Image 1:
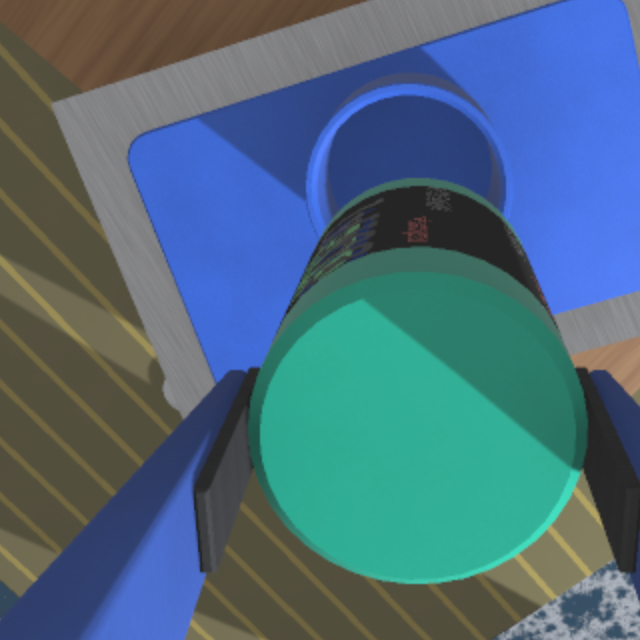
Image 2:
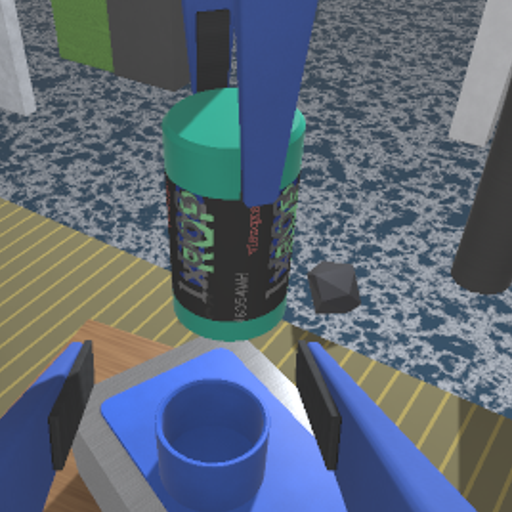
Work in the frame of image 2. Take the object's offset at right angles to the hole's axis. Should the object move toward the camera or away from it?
toward

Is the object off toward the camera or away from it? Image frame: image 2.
away

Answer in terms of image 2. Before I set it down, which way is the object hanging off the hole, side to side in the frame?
Right

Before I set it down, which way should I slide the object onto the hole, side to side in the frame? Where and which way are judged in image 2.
Left

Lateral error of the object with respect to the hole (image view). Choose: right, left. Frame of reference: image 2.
Right
